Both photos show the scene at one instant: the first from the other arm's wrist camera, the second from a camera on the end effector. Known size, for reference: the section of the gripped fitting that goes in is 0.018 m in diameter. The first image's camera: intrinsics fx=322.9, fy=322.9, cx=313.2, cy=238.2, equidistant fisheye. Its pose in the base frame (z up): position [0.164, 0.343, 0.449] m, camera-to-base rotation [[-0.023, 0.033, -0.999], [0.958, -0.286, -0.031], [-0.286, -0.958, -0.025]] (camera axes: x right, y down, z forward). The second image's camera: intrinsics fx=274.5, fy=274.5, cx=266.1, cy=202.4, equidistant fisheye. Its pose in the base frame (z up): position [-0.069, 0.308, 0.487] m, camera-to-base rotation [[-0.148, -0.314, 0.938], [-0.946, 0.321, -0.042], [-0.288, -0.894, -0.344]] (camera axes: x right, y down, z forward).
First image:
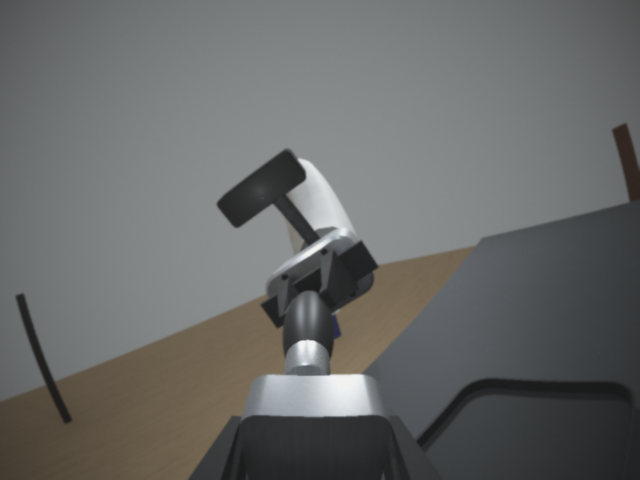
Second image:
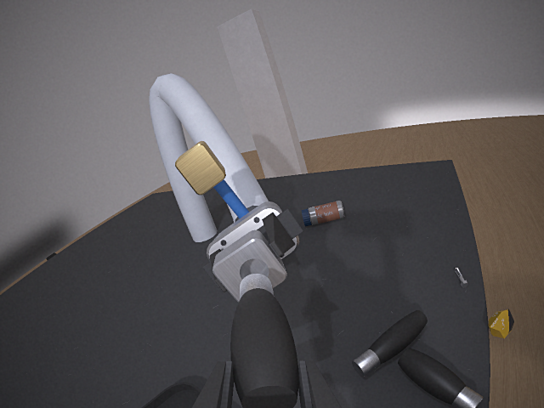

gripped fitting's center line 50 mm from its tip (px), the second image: x=262, y=344
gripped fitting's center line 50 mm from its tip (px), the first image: x=308, y=326
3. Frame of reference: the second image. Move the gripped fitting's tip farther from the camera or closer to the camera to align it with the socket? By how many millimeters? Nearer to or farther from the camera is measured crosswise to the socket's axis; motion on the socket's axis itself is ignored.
farther, 0.1 mm
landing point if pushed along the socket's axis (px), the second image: x=254, y=272
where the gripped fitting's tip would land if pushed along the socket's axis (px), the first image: x=305, y=419
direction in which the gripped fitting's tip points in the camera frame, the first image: [0.00, 0.18, -0.98]
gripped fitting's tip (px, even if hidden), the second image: x=255, y=287
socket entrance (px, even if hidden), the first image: x=305, y=419
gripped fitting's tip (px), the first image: x=306, y=383
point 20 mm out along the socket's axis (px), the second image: x=256, y=287
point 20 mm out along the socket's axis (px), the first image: x=306, y=384
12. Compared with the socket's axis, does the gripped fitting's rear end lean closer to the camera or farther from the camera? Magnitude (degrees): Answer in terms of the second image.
0°
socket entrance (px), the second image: x=254, y=272
